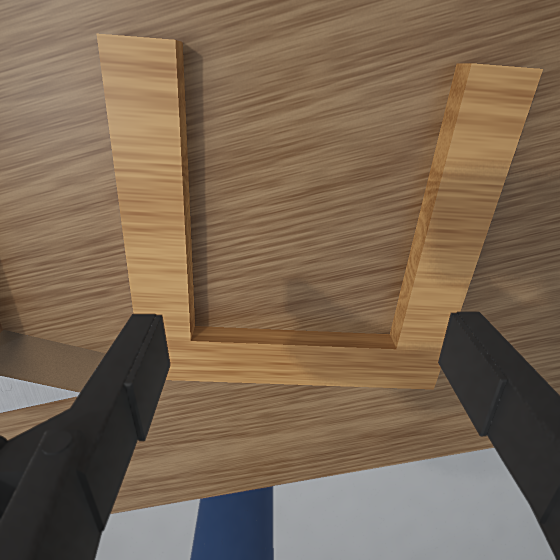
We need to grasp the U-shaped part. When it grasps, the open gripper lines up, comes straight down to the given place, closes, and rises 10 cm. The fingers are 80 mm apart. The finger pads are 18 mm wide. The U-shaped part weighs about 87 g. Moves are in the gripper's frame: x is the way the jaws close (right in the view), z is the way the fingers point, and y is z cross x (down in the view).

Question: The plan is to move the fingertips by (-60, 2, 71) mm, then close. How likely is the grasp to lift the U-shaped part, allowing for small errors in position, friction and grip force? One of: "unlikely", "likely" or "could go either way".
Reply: could go either way

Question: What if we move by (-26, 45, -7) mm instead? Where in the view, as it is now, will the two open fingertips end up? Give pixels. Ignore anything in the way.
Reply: (100, 464) and (346, 460)

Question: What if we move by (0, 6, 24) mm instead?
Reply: (185, 313) and (413, 311)
